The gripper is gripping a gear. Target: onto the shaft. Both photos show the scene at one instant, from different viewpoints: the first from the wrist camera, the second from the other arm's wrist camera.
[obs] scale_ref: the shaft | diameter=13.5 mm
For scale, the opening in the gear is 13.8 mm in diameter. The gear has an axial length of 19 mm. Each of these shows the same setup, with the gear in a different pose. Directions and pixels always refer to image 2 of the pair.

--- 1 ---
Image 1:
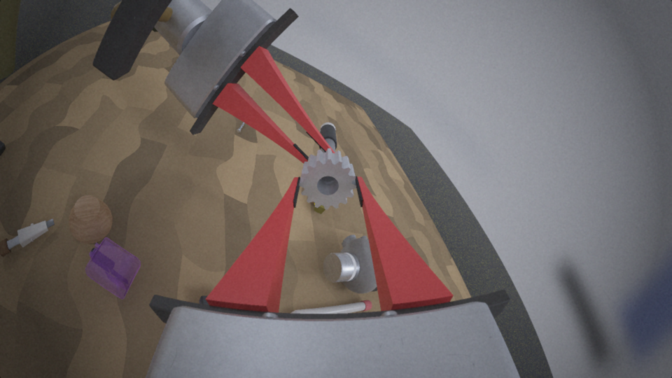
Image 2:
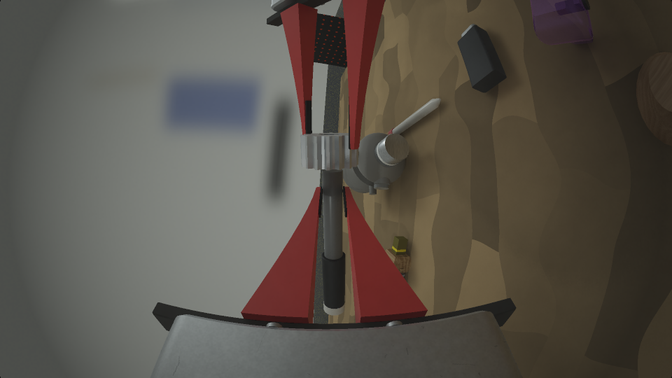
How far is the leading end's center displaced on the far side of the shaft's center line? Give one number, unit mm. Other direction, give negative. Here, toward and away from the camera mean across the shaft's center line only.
-2.2
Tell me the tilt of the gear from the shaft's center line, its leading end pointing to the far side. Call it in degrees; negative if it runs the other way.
0
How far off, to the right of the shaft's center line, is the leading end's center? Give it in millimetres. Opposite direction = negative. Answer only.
-1.7
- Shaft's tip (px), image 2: [332, 170]
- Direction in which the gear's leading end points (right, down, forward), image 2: [0.01, 0.96, 0.28]
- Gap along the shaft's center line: 4.2 mm

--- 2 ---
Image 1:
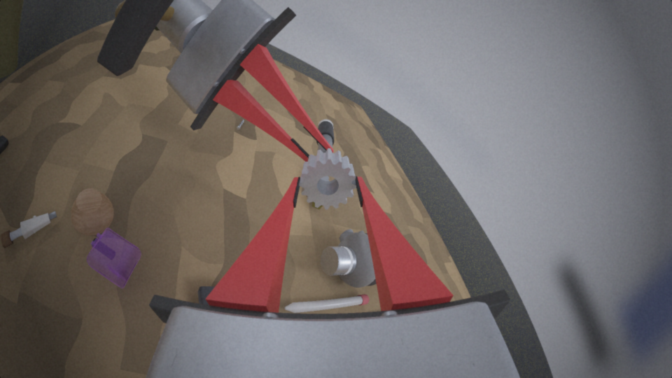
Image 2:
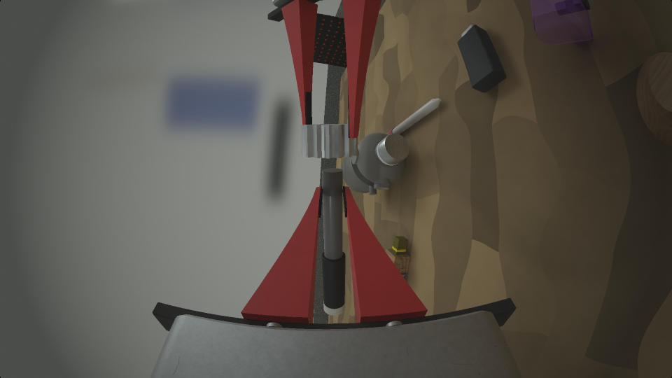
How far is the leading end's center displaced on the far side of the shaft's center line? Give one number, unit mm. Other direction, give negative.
1.3
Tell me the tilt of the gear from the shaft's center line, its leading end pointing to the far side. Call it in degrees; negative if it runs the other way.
0
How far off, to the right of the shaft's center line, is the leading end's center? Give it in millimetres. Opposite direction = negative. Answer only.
-1.8
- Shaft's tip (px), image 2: [332, 170]
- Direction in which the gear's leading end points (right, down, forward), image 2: [0.01, 0.96, 0.28]
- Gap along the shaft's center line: 10.4 mm

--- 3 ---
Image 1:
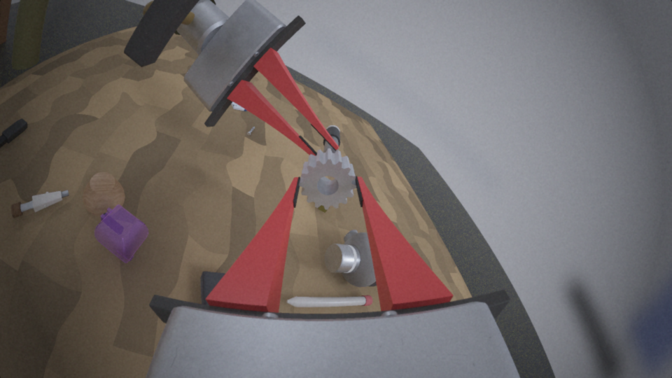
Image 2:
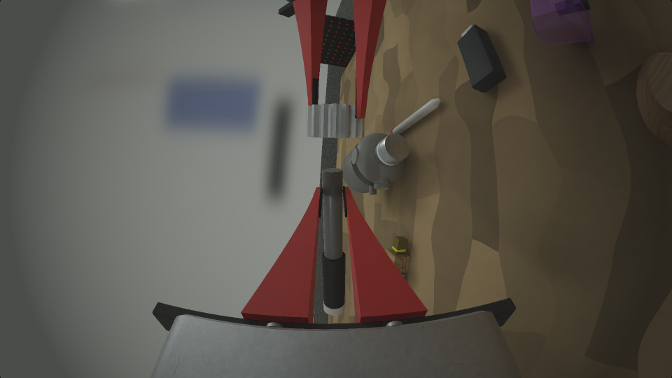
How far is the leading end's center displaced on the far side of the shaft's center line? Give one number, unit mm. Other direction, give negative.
0.3
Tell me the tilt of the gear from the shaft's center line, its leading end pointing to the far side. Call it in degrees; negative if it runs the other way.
-5
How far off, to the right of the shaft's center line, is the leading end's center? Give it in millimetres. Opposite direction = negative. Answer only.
1.8
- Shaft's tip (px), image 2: [332, 170]
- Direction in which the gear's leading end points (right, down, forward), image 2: [-0.02, 0.98, 0.20]
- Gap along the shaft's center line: 21.2 mm

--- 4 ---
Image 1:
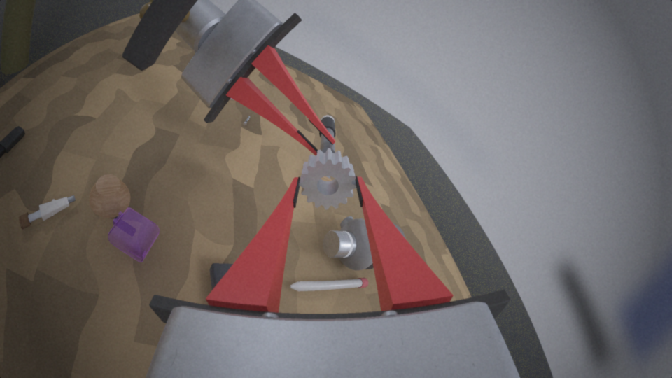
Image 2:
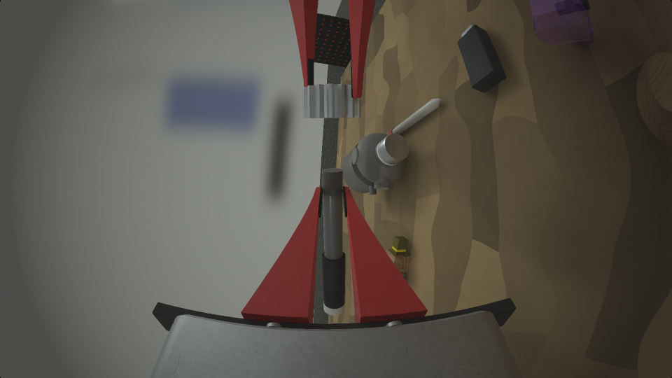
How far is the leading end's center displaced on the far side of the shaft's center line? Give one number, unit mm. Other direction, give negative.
0.0
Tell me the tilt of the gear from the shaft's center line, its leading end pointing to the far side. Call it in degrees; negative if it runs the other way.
0
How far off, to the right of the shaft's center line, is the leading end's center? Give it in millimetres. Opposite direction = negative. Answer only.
0.0
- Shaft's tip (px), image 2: [332, 170]
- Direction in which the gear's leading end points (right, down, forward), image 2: [0.01, 0.96, 0.28]
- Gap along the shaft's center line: 33.8 mm

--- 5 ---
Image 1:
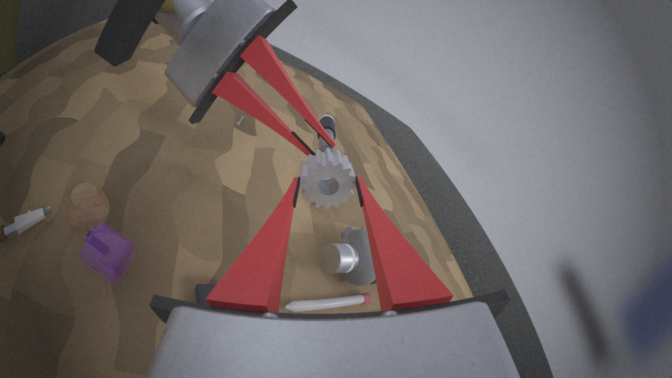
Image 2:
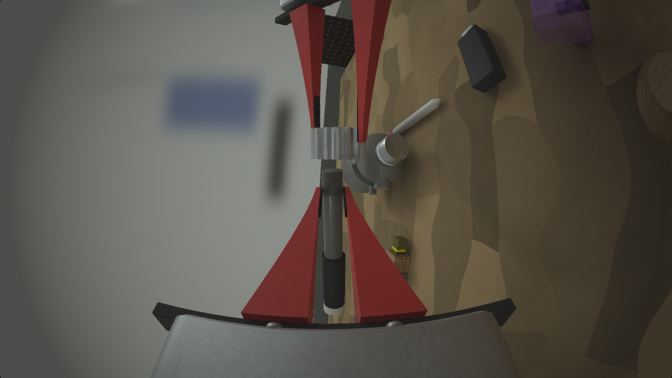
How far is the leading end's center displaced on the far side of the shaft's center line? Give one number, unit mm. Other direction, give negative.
3.9
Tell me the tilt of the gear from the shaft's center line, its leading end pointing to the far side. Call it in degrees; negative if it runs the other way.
-6
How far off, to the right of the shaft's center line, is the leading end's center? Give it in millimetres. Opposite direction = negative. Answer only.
3.7
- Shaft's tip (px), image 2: [332, 170]
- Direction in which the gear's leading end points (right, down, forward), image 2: [0.00, 0.98, 0.19]
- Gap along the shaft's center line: 7.5 mm

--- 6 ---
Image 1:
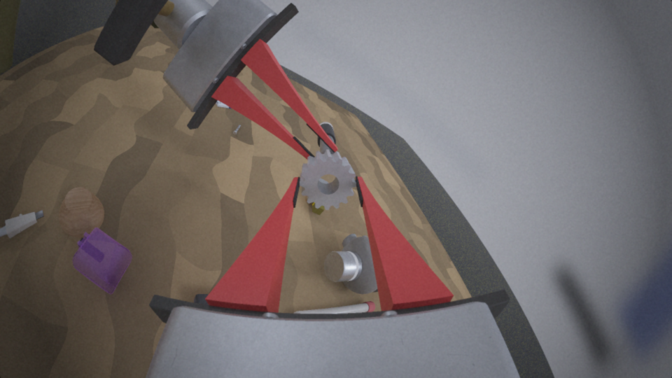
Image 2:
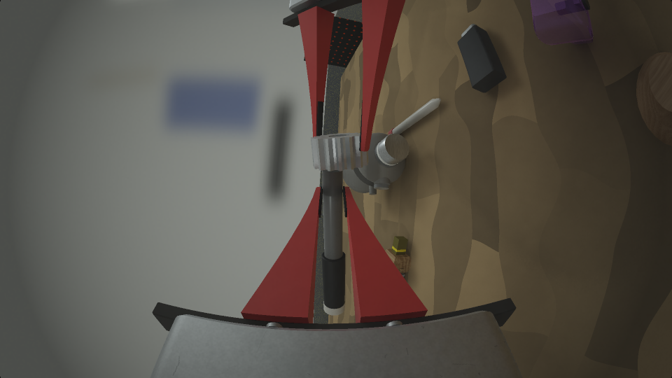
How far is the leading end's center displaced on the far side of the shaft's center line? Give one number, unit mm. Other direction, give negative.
2.6
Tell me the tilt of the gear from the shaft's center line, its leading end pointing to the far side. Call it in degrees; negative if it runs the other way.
1
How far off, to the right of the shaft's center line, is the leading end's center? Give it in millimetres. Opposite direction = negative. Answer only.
5.6
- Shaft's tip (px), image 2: [332, 170]
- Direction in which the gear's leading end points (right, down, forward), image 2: [0.08, 0.95, 0.30]
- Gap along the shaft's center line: 3.2 mm
